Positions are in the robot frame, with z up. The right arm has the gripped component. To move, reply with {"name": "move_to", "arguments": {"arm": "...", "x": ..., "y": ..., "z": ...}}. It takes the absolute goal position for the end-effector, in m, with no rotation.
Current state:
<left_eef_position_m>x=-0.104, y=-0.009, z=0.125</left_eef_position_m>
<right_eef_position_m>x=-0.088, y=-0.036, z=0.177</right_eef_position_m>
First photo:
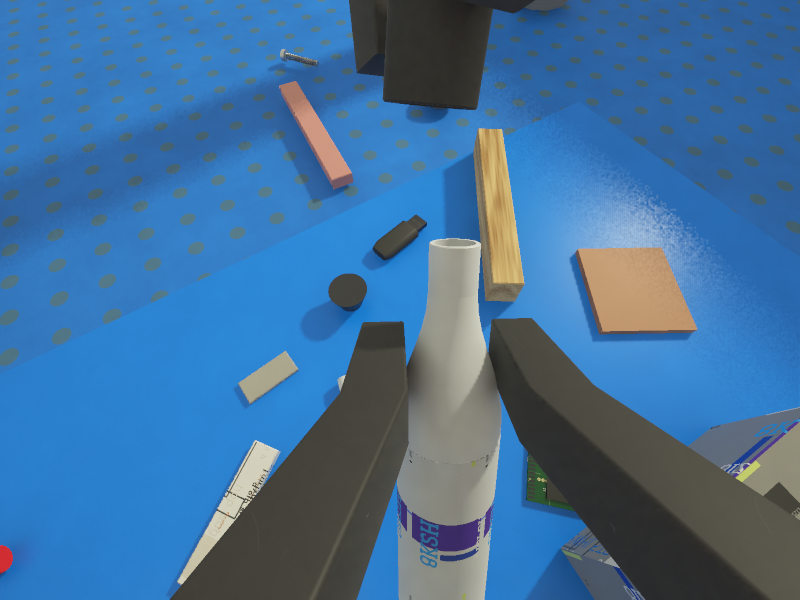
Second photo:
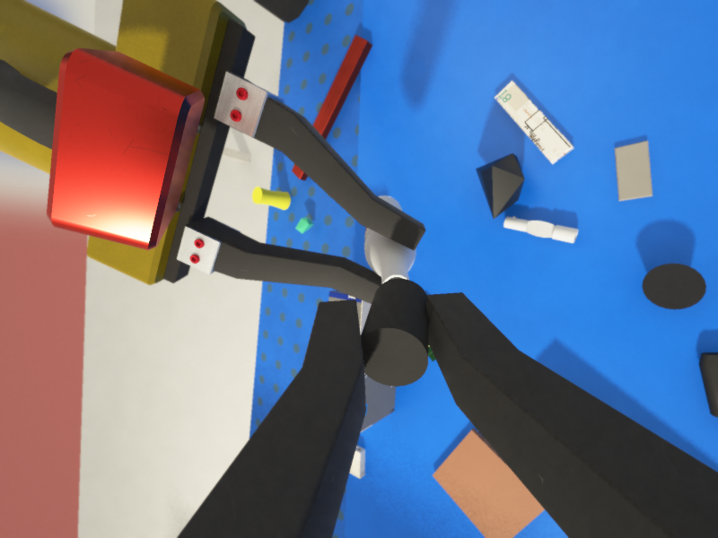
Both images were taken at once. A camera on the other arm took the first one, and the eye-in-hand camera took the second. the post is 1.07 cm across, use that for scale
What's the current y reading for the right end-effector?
-0.036 m
